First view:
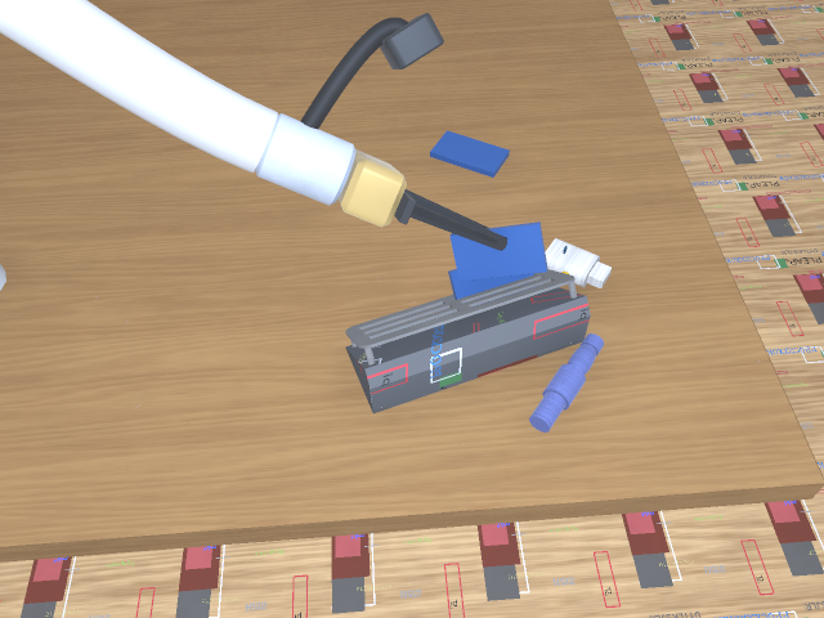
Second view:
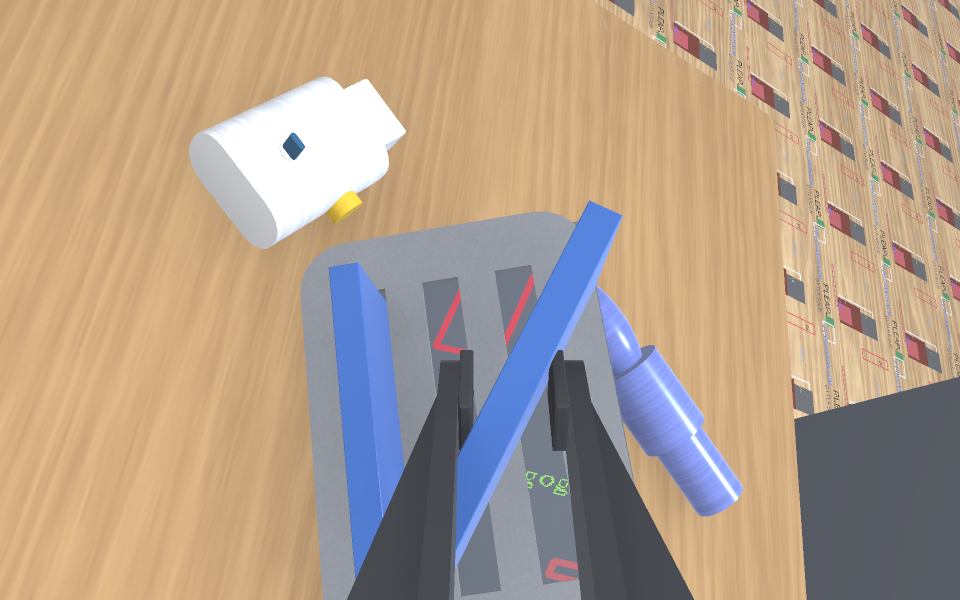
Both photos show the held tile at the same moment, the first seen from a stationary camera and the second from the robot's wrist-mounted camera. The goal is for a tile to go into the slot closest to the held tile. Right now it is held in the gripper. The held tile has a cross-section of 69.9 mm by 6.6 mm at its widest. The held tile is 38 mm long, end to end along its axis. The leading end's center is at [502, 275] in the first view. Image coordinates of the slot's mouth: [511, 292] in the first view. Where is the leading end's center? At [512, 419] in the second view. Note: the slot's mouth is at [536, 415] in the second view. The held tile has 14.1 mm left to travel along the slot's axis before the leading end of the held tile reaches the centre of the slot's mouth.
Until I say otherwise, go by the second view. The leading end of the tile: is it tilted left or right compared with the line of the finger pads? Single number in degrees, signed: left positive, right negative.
0

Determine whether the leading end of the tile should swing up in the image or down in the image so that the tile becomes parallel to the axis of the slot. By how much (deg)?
Up, 1°

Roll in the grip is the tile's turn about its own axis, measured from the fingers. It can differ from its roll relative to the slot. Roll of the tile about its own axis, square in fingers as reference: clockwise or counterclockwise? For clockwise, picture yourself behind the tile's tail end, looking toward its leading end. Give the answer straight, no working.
Clockwise

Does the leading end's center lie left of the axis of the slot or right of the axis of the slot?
Left

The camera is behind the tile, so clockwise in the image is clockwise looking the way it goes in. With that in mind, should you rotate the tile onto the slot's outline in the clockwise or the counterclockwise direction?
Rotate it in the counterclockwise direction.

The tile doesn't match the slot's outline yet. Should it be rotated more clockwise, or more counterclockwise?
It should be rotated more counterclockwise.

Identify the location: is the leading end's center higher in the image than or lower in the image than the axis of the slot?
Lower

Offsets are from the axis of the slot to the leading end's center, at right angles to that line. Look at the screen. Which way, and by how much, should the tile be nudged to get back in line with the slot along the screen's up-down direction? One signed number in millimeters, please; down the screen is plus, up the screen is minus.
-3 mm
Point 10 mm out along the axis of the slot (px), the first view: [509, 280]
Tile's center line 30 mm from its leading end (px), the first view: [496, 238]
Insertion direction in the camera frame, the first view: [0.24, 0.94, 0.23]
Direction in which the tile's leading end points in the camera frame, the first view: [0.21, 0.93, 0.32]
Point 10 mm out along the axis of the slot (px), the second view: [535, 407]
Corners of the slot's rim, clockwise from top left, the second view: [494, 270], [531, 264], [584, 578], [542, 584]
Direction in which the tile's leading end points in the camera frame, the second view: [0.00, 0.32, 0.95]
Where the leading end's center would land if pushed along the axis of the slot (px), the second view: [515, 428]
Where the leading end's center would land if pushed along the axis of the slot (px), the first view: [506, 292]
